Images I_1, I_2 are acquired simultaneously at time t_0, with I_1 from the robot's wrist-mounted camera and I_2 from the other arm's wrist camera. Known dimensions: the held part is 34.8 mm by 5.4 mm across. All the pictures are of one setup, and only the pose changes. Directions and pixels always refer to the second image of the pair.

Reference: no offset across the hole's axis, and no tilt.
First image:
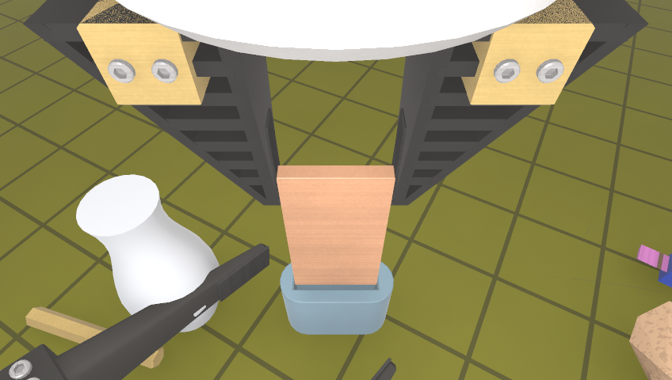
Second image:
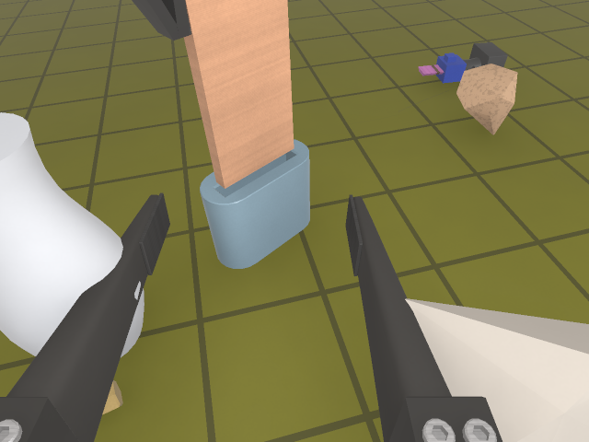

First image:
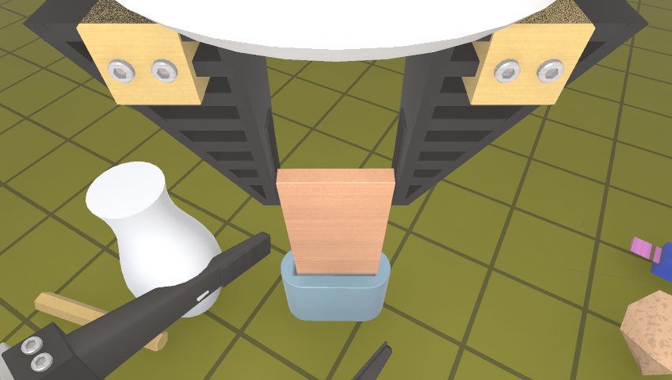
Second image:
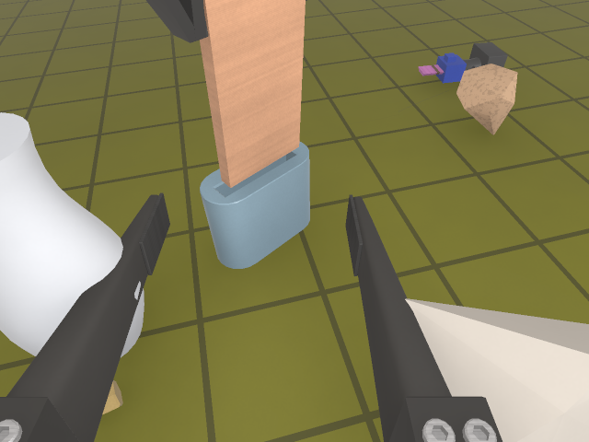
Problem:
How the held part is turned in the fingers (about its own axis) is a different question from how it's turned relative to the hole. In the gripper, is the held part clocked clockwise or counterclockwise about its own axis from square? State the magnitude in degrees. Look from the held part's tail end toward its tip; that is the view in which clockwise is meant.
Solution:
0°
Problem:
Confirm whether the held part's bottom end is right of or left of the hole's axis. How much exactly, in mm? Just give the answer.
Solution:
Right, 2.1 mm
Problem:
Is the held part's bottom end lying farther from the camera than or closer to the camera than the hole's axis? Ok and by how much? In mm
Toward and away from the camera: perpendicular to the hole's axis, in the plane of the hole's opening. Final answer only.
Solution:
Closer, 0.9 mm
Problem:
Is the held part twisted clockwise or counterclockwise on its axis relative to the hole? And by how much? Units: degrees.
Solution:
0°
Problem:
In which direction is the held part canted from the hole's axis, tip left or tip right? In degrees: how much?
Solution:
Left, 3°
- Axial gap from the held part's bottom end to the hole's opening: 3.6 mm

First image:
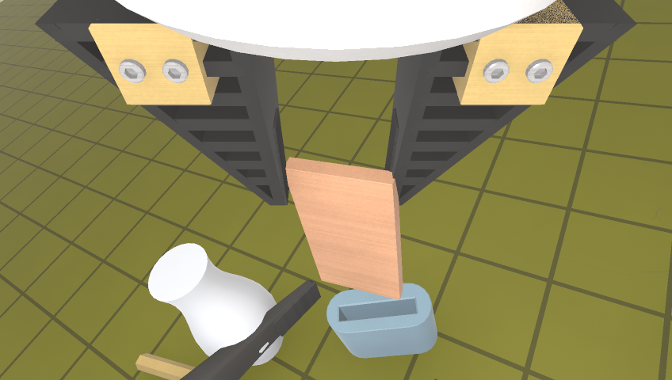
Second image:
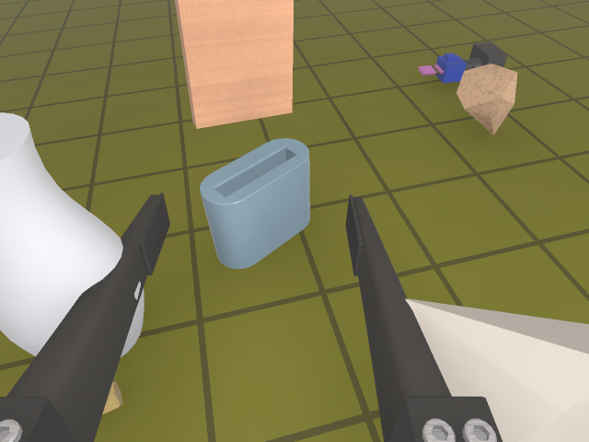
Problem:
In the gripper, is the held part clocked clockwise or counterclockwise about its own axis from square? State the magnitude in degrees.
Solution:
Clockwise, 20°
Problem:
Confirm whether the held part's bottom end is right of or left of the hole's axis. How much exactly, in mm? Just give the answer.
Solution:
Left, 2.4 mm
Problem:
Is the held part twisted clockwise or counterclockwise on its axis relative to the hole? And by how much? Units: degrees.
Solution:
Clockwise, 19°
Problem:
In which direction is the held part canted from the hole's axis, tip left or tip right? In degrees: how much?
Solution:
Left, 4°
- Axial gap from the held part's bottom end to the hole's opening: 23.5 mm

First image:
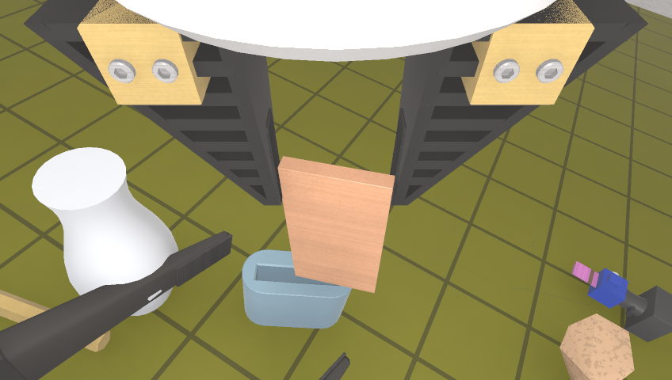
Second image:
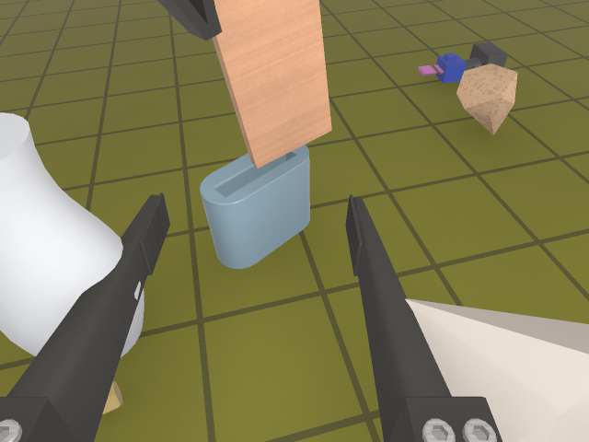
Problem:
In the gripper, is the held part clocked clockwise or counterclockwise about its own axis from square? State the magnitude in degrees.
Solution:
Clockwise, 14°
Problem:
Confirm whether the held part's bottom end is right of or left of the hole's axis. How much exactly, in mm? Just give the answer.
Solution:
Right, 14.5 mm
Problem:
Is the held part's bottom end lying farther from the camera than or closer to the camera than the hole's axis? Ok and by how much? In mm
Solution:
Farther, 7.6 mm
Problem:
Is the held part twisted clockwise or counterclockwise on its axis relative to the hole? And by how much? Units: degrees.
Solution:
Clockwise, 14°
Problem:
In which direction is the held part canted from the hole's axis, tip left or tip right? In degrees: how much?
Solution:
Right, 7°
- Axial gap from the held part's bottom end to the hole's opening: 4.5 mm
